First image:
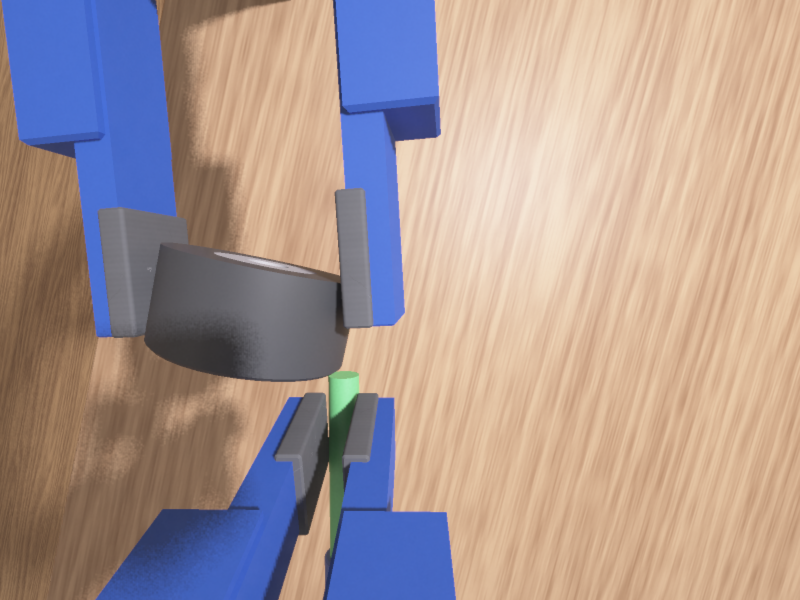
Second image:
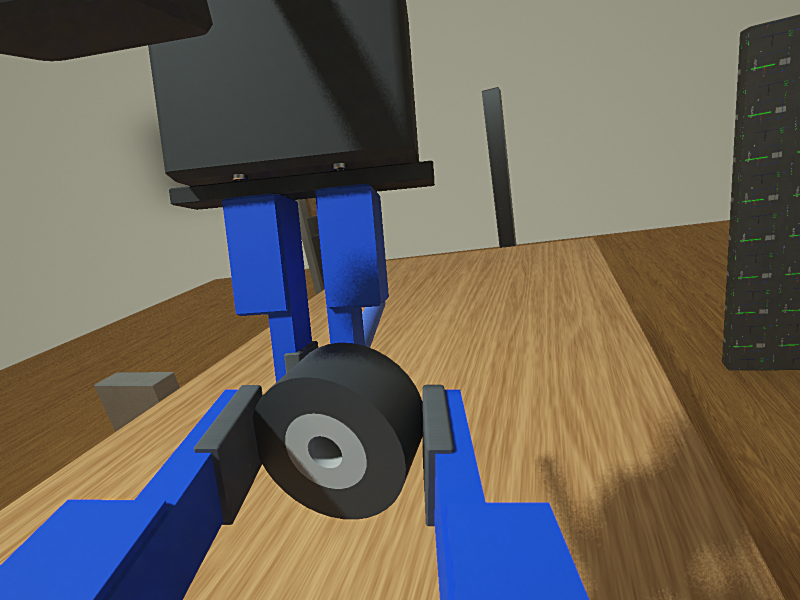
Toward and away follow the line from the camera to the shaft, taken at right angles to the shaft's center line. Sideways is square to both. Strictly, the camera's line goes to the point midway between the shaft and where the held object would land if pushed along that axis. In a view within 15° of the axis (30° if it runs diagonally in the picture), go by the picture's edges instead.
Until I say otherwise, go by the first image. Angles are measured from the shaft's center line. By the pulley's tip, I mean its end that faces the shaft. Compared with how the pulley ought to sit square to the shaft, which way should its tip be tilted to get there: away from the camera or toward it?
Toward it
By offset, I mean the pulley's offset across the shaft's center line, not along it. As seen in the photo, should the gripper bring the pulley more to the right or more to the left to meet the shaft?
It should bring it more to the right.
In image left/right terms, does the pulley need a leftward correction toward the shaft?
No
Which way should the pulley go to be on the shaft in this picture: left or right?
right
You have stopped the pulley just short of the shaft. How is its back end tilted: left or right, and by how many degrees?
Right, 12°
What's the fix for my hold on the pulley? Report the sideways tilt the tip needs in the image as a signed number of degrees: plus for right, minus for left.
12°
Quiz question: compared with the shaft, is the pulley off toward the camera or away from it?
Toward it
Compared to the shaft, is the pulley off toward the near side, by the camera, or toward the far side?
Toward the near side, 15.6 mm.
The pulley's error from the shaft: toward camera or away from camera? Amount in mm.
Toward camera, 15.6 mm.
